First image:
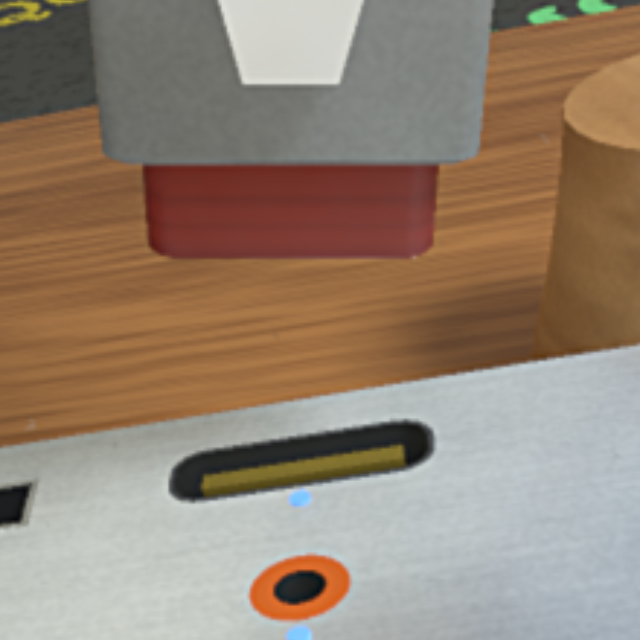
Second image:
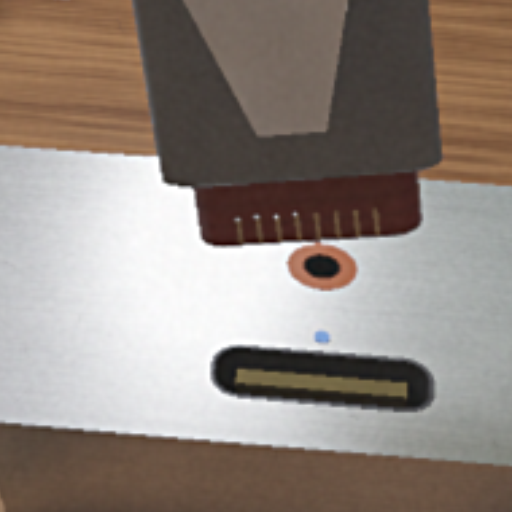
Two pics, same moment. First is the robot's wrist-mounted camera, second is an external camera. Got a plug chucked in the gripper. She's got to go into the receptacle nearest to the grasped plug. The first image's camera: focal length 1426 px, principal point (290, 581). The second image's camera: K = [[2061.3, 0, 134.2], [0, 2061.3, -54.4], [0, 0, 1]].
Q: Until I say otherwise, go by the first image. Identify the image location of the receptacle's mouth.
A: (300, 460)
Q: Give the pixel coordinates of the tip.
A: (290, 238)
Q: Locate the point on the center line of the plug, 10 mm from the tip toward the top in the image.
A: (290, 129)
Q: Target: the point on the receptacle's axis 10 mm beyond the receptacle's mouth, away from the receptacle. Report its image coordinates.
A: (280, 372)
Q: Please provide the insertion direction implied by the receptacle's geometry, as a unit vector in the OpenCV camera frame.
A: [0.19, 0.77, 0.61]
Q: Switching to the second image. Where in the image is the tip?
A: (310, 223)
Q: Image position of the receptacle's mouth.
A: (322, 377)
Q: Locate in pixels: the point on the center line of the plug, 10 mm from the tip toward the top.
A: (300, 148)
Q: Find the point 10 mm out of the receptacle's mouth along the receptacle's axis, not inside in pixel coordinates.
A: (330, 313)
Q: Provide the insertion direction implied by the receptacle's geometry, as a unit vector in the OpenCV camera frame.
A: [-0.04, 0.85, 0.53]
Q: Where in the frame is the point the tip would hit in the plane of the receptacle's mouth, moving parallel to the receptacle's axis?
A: (293, 376)
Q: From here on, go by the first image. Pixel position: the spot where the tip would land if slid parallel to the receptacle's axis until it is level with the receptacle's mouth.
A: (334, 454)
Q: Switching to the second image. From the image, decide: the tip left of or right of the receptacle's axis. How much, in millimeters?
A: 3.4 mm left
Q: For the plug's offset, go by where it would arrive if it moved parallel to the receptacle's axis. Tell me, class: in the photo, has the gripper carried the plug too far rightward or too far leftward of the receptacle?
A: It has carried it too far leftward.
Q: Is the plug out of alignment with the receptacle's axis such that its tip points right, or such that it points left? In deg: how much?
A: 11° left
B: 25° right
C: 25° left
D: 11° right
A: D
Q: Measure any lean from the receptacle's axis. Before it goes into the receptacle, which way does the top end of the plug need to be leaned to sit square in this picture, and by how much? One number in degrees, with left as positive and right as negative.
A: -11°
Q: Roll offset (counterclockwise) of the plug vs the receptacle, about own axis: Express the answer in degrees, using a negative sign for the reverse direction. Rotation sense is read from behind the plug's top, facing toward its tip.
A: 0
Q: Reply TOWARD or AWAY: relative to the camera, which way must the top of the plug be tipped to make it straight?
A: TOWARD
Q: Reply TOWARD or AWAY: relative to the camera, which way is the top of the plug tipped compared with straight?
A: AWAY
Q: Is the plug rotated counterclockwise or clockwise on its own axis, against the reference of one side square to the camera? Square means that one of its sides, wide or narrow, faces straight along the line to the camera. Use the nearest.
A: clockwise
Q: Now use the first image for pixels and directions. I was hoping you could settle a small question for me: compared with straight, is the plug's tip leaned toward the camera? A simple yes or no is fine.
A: No
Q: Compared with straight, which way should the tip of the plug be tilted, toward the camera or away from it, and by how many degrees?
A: Toward the camera, 5°
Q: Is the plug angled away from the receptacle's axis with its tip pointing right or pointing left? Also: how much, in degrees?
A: 10° left
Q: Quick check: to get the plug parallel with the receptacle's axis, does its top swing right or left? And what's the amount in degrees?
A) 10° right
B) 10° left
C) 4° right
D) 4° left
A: B
